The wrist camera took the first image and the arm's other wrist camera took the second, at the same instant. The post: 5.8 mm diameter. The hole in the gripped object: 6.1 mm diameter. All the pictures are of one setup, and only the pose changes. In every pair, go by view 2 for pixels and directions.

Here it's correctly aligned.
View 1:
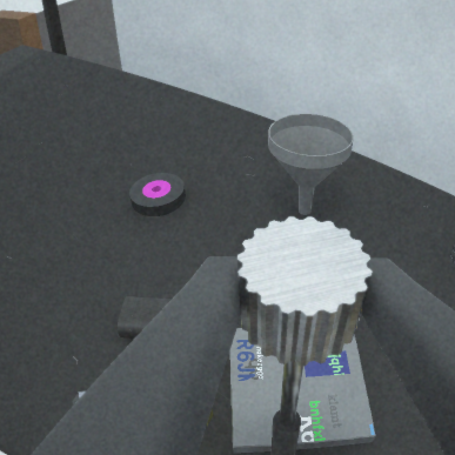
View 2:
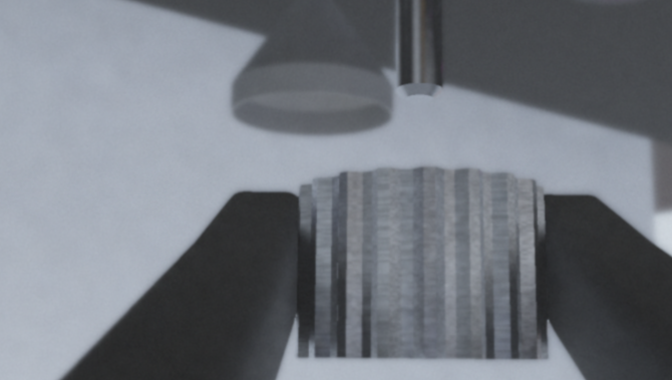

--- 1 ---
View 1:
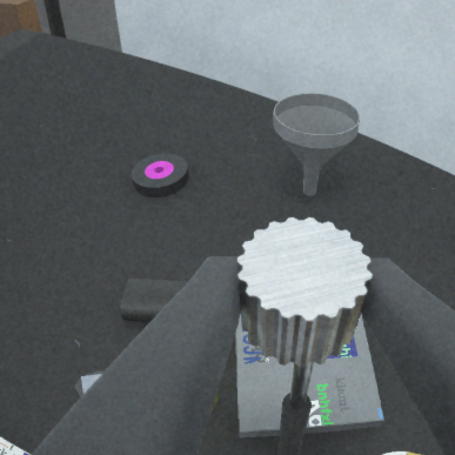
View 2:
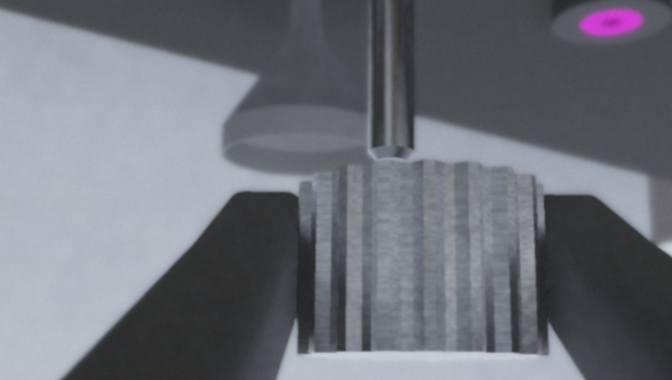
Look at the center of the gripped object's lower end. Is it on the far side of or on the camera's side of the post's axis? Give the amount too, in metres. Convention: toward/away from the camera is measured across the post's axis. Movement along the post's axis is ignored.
Camera's side, 0.0011 m
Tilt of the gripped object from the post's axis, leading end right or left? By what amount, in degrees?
0.0 degrees
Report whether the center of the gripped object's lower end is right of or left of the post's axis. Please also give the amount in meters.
Right, 0.0034 m

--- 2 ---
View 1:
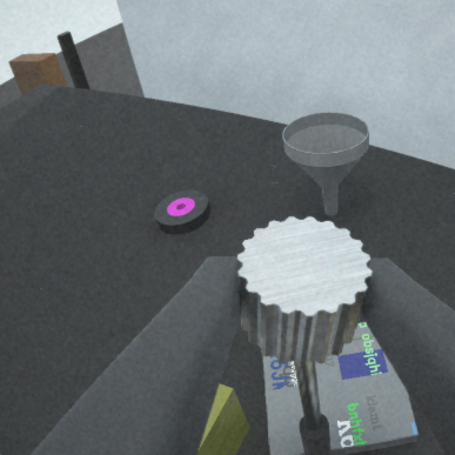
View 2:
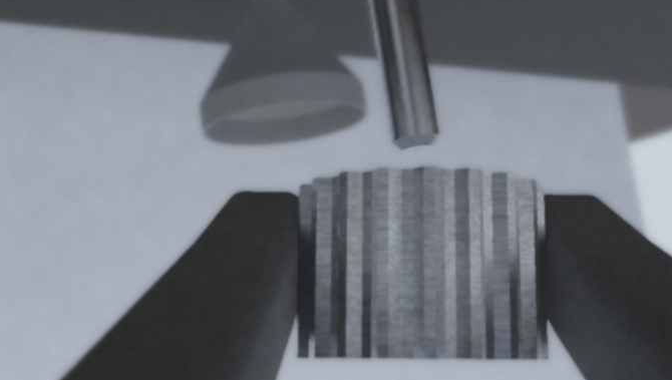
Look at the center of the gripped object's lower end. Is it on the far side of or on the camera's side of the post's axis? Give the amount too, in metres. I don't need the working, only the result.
Far side, 0.0032 m
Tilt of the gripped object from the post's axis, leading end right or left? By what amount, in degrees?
Right, 8.6 degrees
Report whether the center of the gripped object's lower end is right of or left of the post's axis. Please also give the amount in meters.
Left, 0.0005 m

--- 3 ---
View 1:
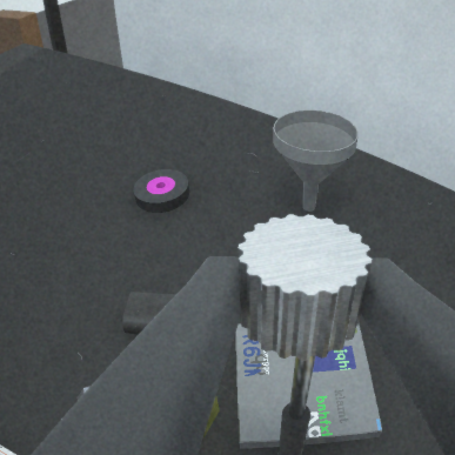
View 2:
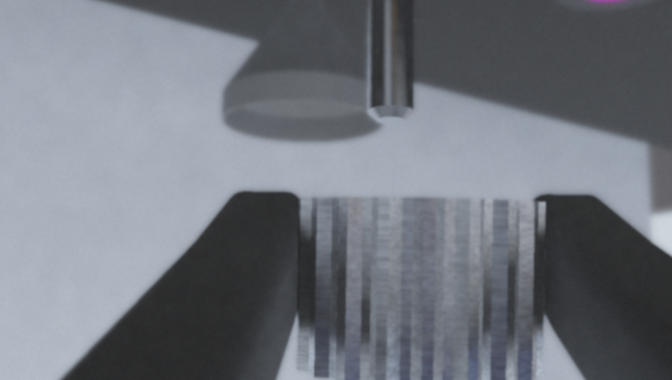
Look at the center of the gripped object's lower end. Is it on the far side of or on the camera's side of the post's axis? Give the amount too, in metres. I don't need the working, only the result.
Camera's side, 0.0022 m
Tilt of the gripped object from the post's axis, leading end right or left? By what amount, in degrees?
Right, 1.1 degrees
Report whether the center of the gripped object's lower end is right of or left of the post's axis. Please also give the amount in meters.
Right, 0.0036 m
